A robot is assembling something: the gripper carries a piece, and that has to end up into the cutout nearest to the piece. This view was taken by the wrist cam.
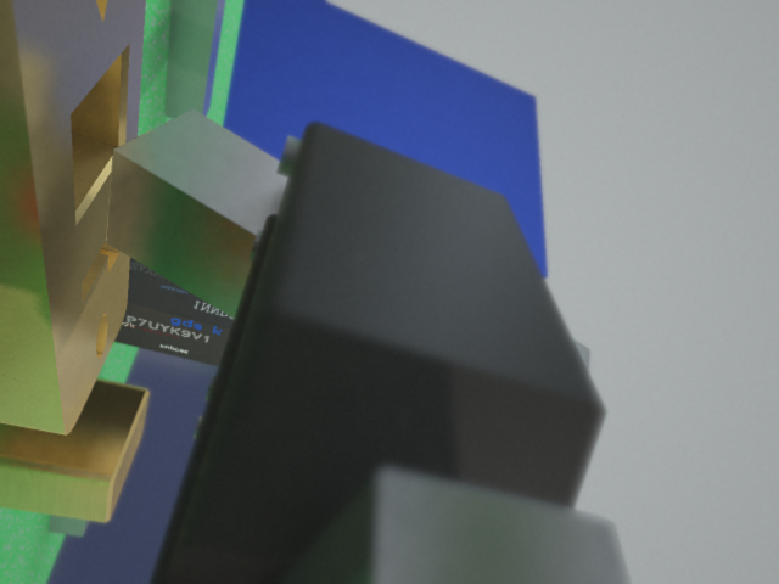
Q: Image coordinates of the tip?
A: [148, 174]

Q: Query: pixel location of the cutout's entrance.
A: [102, 135]

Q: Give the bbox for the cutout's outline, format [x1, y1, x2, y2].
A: [73, 50, 127, 218]

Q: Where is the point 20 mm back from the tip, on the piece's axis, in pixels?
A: [242, 230]

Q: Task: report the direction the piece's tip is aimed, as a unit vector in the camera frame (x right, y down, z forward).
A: [-0.86, -0.51, -0.03]

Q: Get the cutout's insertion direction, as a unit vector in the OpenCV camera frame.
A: [-0.92, -0.28, -0.27]

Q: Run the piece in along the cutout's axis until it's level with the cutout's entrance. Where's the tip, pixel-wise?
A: [99, 158]

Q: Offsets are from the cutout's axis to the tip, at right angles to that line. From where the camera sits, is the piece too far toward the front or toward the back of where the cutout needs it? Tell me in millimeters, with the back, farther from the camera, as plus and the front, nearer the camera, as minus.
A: +2 mm

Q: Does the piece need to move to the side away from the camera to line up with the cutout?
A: No

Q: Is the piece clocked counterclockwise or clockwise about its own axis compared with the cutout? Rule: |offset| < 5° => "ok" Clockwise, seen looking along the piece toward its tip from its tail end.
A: ok

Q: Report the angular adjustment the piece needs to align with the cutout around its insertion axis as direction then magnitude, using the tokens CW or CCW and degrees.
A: CCW 4.0

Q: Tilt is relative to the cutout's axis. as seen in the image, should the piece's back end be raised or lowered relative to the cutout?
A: it should be raised.

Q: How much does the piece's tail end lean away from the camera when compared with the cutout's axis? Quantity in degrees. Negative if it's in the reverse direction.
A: -15.1

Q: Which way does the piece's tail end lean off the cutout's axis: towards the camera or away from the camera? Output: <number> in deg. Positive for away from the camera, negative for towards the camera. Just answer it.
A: -15.1

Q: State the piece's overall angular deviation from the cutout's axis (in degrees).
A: 19.6°
